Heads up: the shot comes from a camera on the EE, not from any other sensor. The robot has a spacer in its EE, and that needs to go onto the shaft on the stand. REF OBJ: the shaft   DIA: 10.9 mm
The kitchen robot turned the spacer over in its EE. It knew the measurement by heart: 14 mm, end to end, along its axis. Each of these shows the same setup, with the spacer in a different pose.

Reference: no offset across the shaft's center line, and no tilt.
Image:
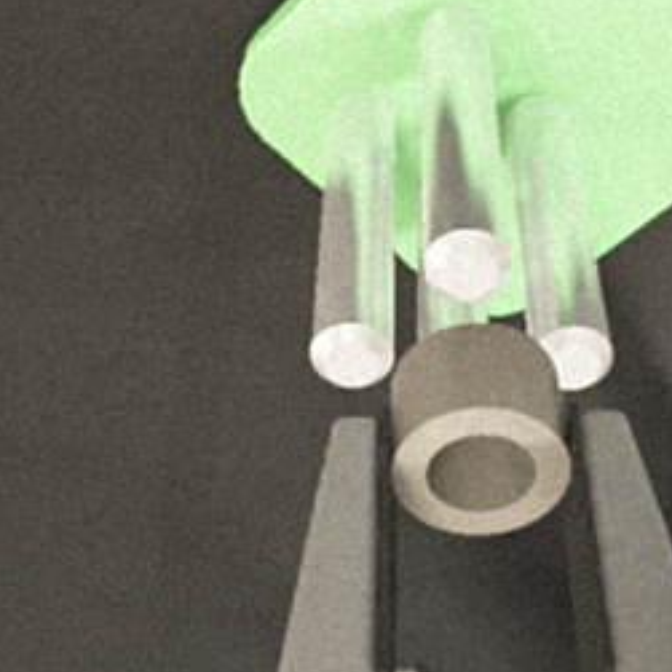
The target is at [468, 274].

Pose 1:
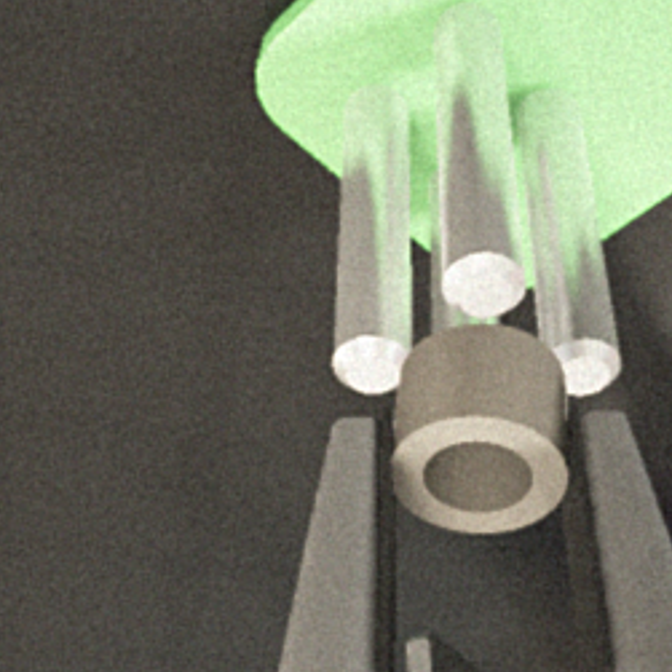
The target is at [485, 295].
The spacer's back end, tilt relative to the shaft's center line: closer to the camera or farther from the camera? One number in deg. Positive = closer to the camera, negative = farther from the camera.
1

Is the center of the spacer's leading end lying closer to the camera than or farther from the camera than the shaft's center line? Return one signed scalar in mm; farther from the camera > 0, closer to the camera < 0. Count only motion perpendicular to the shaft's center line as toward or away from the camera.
-9.0

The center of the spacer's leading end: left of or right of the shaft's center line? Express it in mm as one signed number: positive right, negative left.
-1.0

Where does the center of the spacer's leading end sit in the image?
[482, 384]

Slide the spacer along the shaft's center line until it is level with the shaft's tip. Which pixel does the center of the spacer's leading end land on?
[473, 241]

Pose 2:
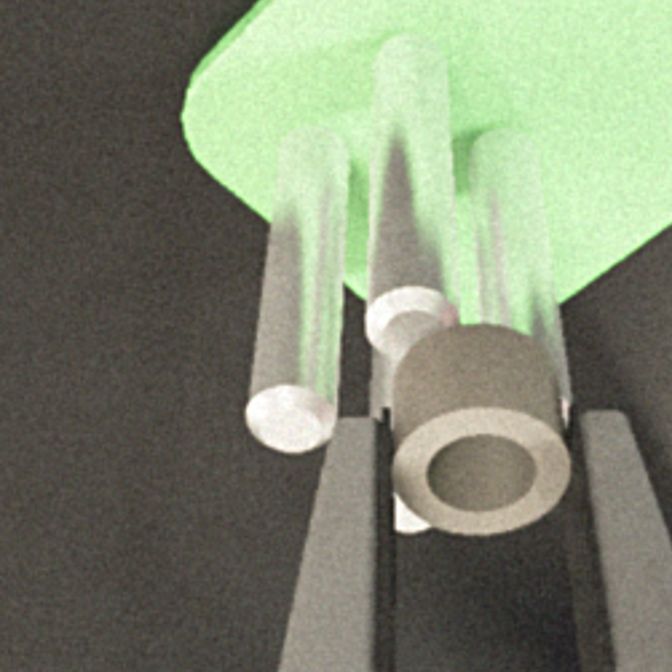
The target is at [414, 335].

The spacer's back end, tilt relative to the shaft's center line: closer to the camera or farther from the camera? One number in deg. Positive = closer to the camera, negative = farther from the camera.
0

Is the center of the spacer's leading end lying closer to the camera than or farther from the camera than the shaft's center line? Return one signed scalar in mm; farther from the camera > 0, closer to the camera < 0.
3.3

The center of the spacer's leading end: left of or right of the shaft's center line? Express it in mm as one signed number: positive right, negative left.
6.7

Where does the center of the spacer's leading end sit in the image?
[475, 387]

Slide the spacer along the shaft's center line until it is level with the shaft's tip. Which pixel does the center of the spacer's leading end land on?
[473, 355]

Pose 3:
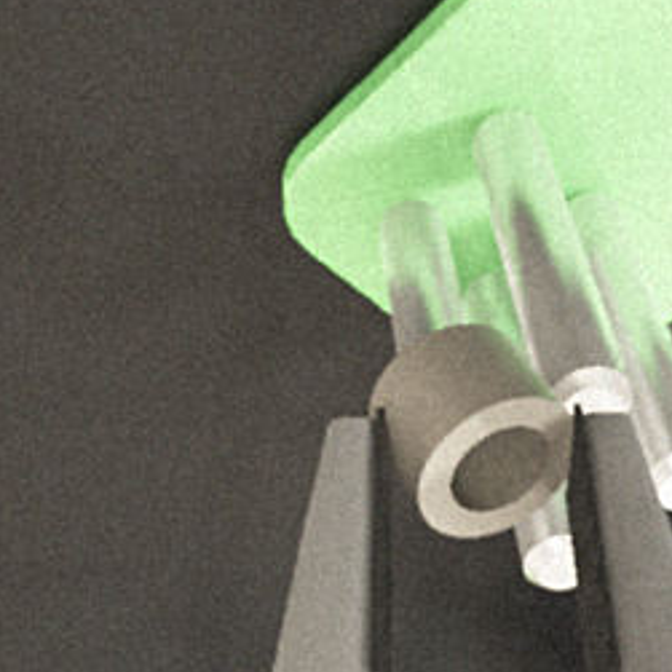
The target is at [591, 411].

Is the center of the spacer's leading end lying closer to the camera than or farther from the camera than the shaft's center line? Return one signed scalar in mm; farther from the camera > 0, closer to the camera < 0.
-12.1

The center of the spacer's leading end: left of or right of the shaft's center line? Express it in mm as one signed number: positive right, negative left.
-15.9

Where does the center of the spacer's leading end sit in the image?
[446, 392]

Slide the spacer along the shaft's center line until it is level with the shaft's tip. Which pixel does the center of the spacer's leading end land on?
[442, 372]

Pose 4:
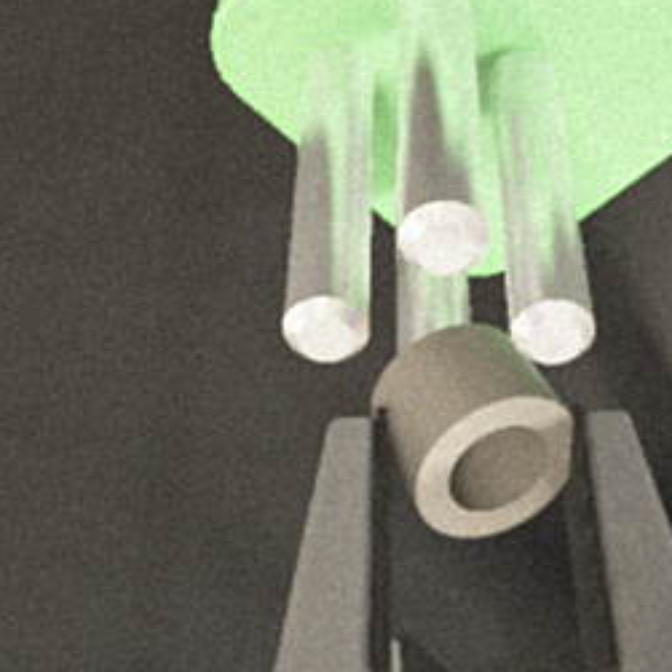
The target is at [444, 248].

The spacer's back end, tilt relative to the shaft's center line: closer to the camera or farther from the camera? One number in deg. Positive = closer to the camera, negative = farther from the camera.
5

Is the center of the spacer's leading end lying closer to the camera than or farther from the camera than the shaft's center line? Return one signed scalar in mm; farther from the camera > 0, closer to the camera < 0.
4.8

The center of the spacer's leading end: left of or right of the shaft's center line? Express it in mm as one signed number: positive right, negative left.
-0.3

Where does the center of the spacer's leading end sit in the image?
[448, 392]

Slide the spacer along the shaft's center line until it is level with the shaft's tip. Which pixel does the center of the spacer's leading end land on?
[443, 279]

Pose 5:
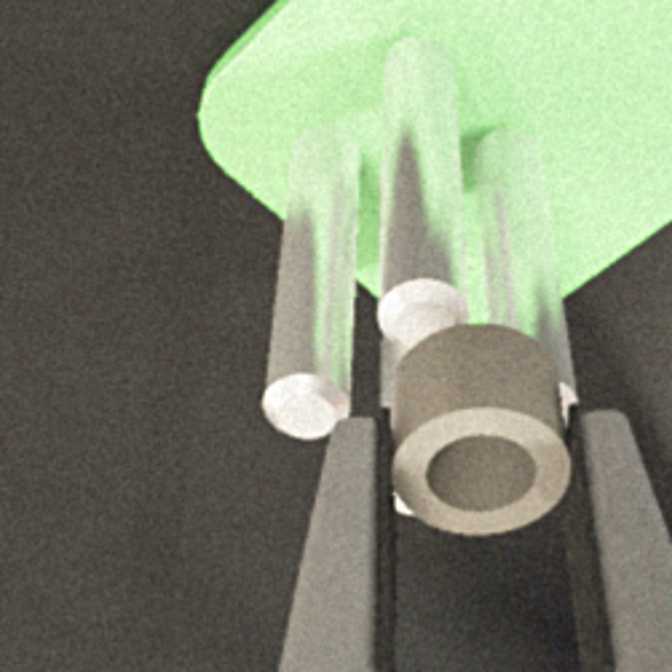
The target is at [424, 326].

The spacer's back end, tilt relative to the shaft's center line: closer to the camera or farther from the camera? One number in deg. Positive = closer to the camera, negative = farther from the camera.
0

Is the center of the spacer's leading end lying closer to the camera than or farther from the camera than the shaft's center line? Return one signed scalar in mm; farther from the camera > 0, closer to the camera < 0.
-0.1

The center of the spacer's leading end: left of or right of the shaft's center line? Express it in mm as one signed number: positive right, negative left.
5.6

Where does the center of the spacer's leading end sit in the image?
[475, 387]

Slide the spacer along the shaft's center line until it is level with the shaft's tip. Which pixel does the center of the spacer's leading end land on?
[471, 323]

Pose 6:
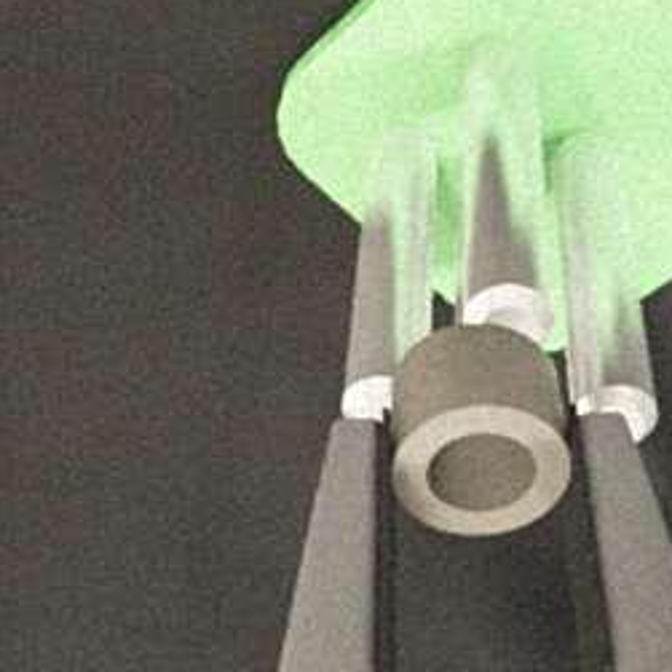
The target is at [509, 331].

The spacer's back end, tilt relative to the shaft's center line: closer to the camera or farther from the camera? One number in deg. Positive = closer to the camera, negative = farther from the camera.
1

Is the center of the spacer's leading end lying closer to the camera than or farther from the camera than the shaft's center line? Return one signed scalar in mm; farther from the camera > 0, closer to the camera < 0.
-0.6

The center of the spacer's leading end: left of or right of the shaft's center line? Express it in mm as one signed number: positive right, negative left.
-4.2

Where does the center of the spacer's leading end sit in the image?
[473, 387]

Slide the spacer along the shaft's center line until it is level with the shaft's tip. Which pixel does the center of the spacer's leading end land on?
[473, 328]

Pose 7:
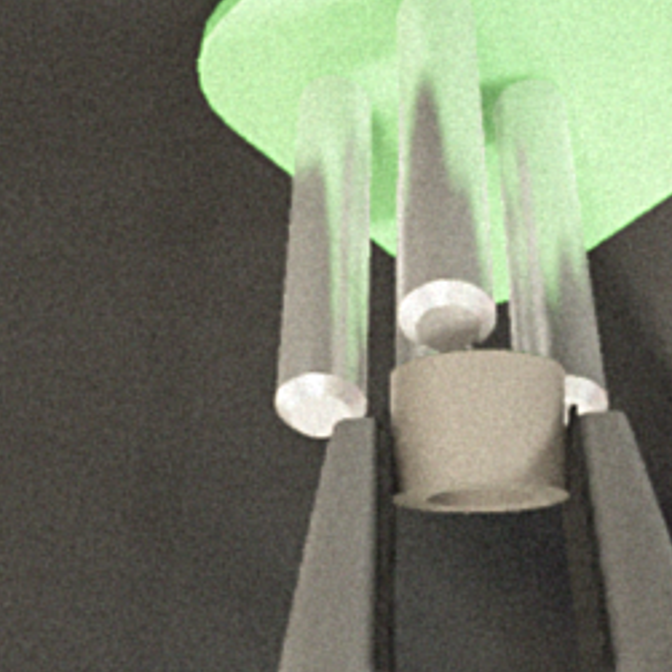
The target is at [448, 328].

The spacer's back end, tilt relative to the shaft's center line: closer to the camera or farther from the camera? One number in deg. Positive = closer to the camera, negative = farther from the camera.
-28

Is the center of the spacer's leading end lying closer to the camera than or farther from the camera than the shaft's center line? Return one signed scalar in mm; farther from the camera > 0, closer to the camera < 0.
0.4

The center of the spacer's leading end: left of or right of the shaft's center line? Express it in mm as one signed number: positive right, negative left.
3.0

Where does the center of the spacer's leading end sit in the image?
[477, 372]

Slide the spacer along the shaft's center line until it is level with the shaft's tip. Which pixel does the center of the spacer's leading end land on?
[475, 329]
